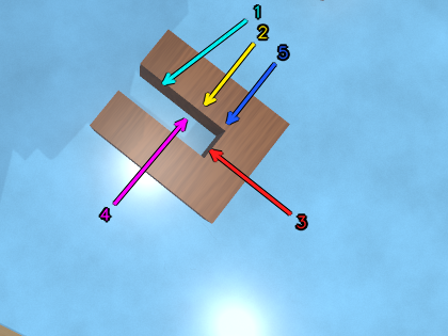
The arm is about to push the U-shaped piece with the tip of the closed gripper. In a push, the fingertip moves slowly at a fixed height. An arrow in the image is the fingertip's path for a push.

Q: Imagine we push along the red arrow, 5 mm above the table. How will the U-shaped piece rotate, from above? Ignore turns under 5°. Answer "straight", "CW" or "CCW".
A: straight
